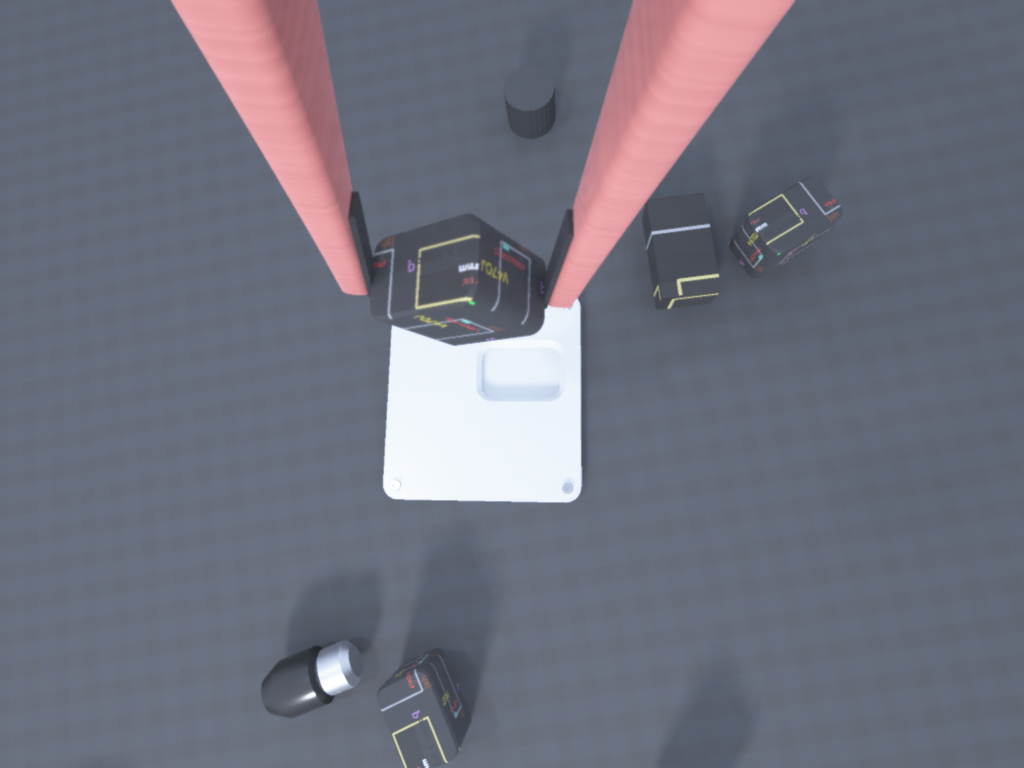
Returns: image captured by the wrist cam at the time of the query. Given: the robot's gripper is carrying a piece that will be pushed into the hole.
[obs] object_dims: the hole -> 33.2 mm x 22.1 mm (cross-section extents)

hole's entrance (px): x=520, y=370
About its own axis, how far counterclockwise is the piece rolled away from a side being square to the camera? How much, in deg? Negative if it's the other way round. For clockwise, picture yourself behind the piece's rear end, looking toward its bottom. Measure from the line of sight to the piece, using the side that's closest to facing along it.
28
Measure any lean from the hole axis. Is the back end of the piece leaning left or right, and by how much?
Left, 29°
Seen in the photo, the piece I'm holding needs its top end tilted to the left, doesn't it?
No
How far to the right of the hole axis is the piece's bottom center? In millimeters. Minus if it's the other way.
0.6
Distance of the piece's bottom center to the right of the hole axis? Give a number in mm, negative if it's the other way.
0.6
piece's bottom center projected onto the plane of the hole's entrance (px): x=521, y=374
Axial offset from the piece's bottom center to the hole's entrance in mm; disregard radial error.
Can't tell exactly when looking along the axis: probably 77 to 103 mm. A look from the side would help.
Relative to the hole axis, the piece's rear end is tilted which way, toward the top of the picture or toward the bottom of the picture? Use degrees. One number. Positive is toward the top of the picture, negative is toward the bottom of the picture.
1
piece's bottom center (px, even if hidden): x=495, y=303
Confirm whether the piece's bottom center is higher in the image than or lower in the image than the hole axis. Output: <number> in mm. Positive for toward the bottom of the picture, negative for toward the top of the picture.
1.4
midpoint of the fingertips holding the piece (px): x=459, y=292
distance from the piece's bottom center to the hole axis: 1.6 mm
